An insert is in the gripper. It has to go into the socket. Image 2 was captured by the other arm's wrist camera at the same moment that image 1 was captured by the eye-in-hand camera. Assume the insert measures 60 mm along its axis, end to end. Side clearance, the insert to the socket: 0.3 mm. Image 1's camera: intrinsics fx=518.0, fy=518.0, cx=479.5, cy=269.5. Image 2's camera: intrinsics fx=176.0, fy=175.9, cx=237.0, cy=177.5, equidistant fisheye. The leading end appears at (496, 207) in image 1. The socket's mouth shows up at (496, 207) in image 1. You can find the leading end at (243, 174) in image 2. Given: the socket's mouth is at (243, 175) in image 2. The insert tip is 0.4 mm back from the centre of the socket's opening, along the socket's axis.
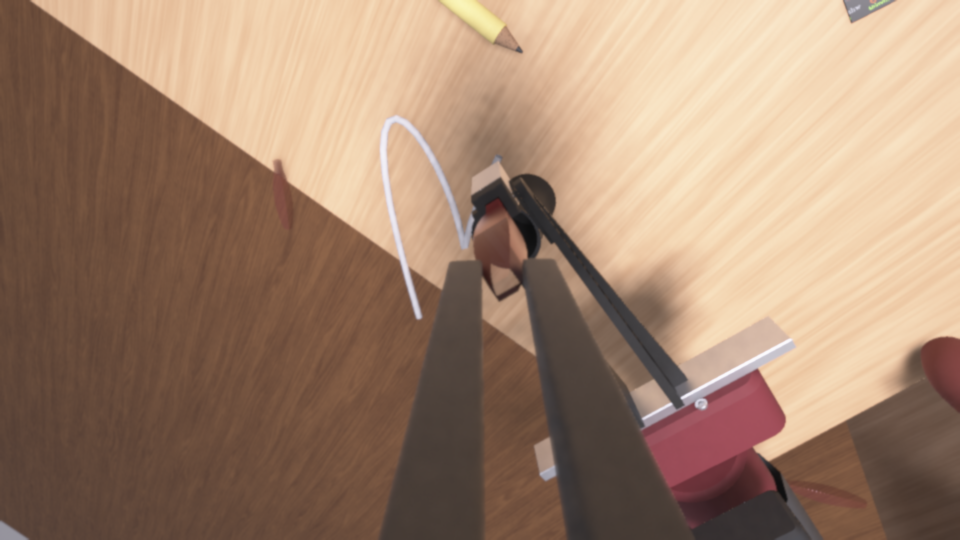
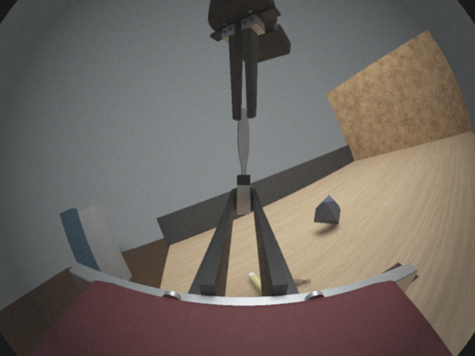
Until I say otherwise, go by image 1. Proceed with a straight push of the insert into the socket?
Yes. It's lined up and straight, so guide it straight in.

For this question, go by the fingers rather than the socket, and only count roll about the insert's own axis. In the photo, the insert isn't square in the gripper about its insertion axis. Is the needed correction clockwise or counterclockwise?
Clockwise
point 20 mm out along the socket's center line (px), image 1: (498, 227)
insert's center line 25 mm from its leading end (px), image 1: (498, 234)
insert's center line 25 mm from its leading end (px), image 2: (243, 146)
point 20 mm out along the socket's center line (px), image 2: (243, 152)
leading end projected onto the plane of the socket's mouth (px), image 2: (243, 175)
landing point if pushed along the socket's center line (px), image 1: (495, 207)

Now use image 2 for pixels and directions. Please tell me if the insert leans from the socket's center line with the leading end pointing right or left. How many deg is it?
0°
